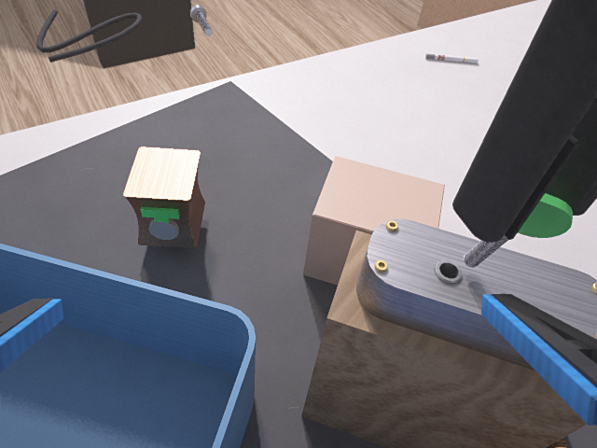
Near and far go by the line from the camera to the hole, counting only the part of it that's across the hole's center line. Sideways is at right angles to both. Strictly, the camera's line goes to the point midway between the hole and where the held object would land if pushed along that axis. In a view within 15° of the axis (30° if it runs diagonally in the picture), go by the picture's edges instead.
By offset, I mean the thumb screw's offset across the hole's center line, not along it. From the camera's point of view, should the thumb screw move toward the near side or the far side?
Toward the near side.
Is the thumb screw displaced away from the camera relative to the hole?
Yes
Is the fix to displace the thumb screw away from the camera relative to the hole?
No
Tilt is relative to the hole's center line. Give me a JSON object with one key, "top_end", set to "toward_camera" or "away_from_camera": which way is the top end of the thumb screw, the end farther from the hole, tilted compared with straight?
{"top_end": "toward_camera"}
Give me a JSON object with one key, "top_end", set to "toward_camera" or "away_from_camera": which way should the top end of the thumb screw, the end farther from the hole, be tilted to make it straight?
{"top_end": "away_from_camera"}
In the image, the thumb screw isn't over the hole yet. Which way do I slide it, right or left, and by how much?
Left, 3.9 mm
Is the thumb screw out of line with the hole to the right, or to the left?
right
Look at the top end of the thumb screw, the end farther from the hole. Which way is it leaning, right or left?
Right
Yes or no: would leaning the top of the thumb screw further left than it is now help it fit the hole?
yes
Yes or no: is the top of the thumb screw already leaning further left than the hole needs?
no
